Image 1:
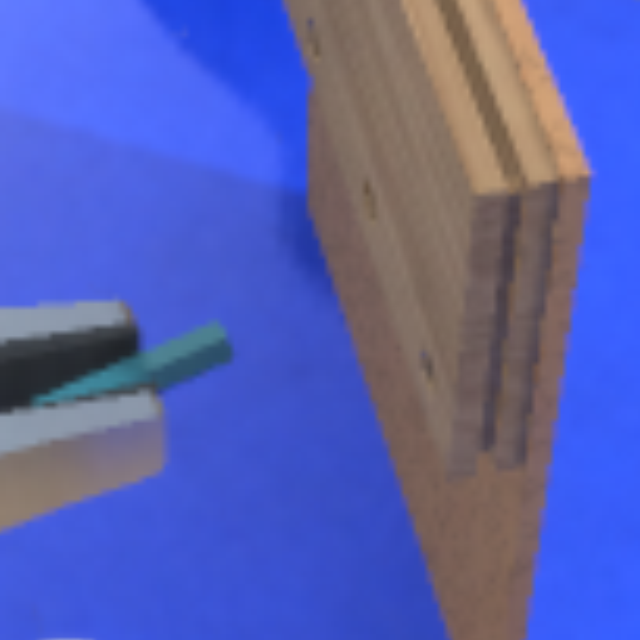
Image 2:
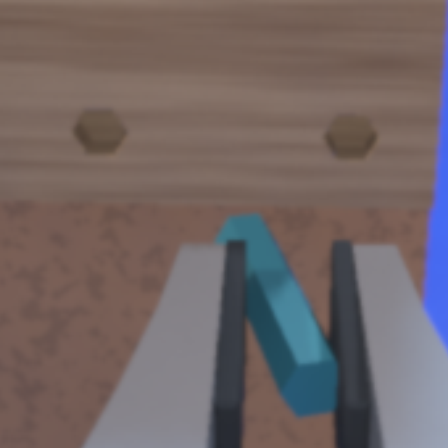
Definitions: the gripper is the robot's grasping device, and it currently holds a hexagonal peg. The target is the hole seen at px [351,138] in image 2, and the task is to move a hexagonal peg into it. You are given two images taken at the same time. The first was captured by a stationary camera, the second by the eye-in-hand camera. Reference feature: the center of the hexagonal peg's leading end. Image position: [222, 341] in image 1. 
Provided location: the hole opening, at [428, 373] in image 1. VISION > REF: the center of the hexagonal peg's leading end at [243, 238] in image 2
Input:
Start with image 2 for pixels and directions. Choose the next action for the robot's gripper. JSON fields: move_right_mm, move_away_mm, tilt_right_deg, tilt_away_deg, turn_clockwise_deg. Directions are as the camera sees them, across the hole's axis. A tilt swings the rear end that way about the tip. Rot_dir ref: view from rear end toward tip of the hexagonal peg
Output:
{"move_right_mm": 15.1, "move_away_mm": -0.7, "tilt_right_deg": -16, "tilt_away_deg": 0, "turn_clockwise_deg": 0}
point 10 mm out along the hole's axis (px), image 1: [370, 384]
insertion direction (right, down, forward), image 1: [0.97, -0.19, 0.12]
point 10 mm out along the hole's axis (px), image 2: [353, 166]
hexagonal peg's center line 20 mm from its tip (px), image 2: [281, 317]
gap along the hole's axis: 0.0317 m
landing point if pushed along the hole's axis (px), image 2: [255, 140]
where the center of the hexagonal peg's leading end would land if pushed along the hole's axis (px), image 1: [405, 307]
